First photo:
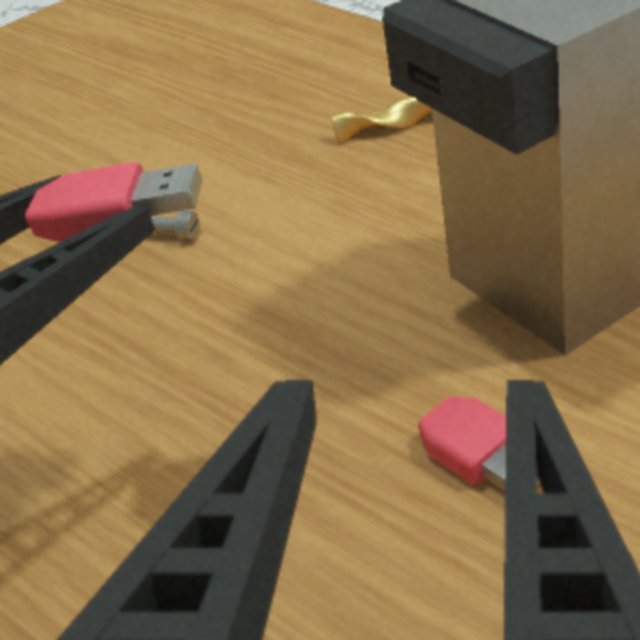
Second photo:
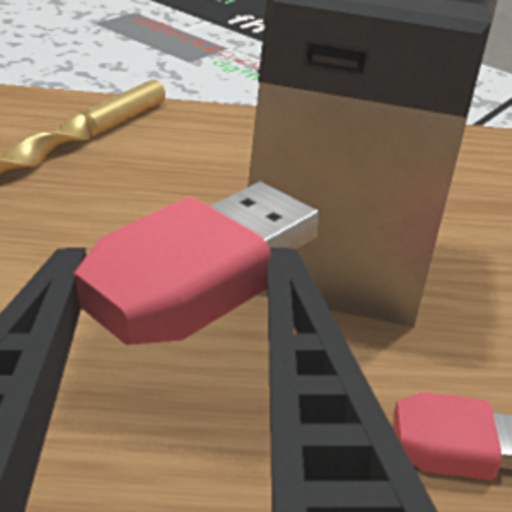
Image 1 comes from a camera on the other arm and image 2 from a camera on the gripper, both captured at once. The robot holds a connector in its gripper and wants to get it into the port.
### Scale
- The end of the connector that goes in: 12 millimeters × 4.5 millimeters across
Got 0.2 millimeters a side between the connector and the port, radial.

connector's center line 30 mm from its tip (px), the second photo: [121, 297]
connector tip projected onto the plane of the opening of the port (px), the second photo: [335, 63]
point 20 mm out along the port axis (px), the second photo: [323, 95]
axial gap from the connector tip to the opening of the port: 60.0 mm
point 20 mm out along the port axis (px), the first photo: [353, 109]
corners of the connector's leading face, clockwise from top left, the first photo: [196, 162], [203, 180], [196, 209], [189, 189]
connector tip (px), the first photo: [196, 185]

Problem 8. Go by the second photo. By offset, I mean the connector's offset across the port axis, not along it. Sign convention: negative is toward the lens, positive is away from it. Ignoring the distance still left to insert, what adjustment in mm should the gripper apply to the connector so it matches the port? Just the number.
-1.1

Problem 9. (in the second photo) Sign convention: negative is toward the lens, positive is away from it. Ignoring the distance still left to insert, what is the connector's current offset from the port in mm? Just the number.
1.1

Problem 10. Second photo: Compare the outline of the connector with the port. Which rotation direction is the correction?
Clockwise

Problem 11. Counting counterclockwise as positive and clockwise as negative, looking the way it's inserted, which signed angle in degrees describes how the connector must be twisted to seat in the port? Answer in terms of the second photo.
-6°
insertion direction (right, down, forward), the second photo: [0.20, -0.48, 0.85]
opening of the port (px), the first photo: [423, 78]
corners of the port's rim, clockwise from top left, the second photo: [307, 42], [366, 52], [362, 74], [304, 64]
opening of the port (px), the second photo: [335, 58]
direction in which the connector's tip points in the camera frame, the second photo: [0.72, -0.36, 0.59]
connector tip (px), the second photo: [288, 208]

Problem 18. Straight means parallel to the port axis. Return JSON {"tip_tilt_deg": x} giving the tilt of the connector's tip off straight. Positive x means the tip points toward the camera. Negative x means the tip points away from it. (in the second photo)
{"tip_tilt_deg": 11}

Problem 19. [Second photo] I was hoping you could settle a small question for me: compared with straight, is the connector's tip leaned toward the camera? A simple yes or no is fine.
Yes
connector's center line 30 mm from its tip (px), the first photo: [52, 210]
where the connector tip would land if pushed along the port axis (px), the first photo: [424, 83]

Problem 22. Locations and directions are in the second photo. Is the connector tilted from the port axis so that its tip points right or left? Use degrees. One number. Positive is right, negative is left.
33
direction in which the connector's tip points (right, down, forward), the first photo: [0.98, -0.18, 0.02]
